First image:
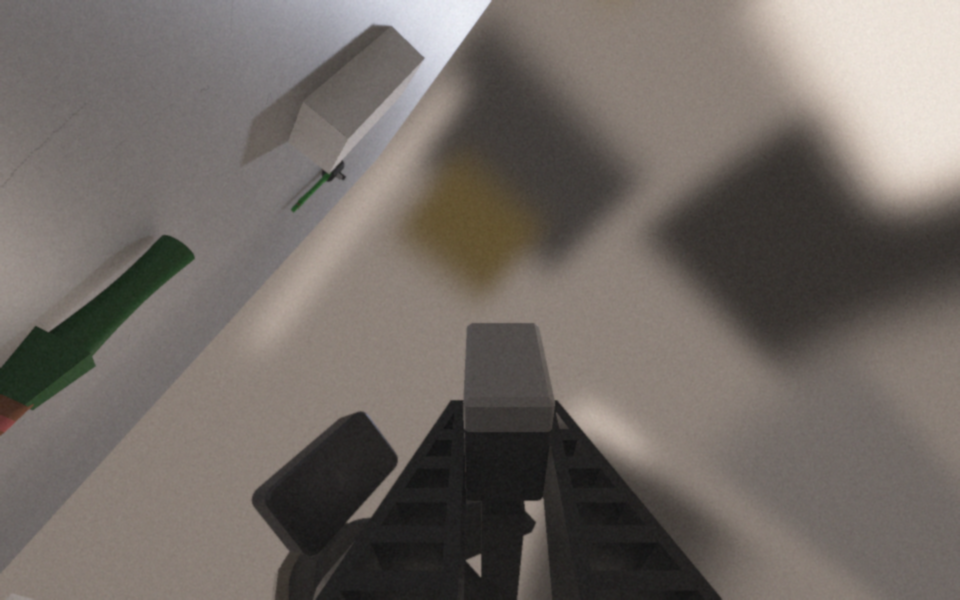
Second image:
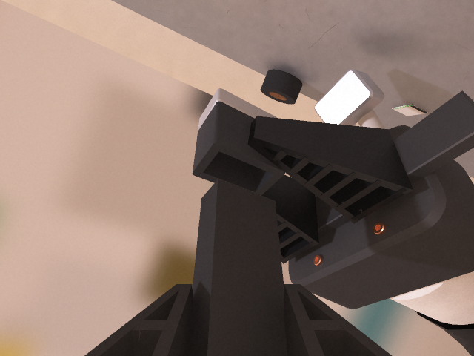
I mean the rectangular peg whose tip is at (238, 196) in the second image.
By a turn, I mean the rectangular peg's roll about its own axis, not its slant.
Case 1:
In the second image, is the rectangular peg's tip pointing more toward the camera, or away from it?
away
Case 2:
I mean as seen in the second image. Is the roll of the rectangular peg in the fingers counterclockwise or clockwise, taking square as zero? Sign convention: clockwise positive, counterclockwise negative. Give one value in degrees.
31.2
